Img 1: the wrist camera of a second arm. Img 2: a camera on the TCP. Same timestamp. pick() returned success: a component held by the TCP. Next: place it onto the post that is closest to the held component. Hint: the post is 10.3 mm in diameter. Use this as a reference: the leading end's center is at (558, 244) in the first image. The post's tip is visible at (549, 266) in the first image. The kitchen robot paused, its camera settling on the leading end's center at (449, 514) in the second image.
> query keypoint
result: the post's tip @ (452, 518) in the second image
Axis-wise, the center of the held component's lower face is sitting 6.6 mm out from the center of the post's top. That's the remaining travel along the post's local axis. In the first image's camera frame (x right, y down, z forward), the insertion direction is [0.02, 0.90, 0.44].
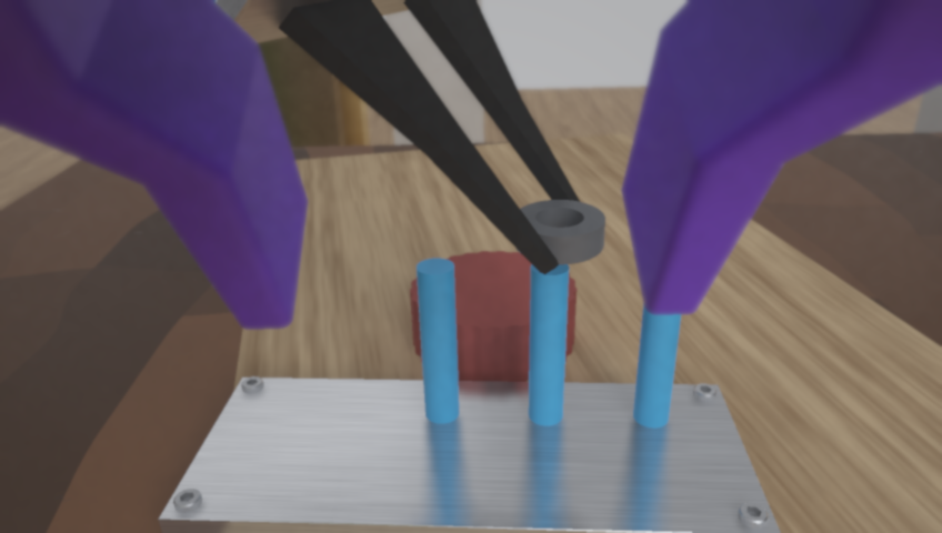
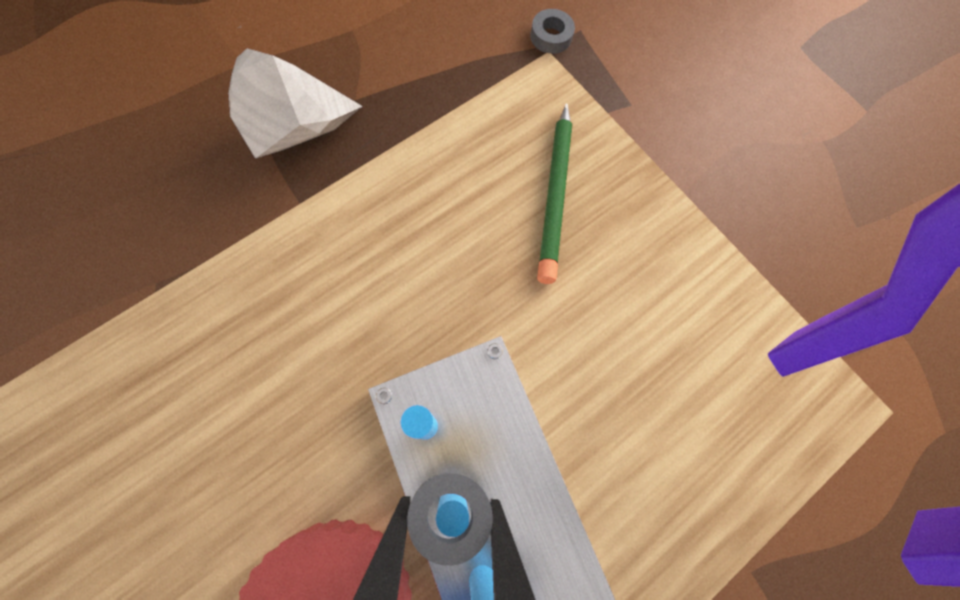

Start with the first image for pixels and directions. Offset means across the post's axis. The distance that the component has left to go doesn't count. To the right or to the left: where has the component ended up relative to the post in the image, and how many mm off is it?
To the right, 2.2 mm
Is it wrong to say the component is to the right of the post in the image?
No
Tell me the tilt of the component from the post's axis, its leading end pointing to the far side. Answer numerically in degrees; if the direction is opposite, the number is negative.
2
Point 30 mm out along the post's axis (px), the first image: (552, 159)
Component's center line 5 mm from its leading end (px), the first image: (559, 227)
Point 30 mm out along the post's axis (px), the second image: (452, 536)
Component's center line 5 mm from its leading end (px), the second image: (449, 516)
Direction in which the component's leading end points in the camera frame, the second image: [-0.09, 0.29, 0.95]
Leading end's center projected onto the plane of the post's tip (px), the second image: (449, 511)
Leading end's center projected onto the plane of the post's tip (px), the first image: (558, 266)
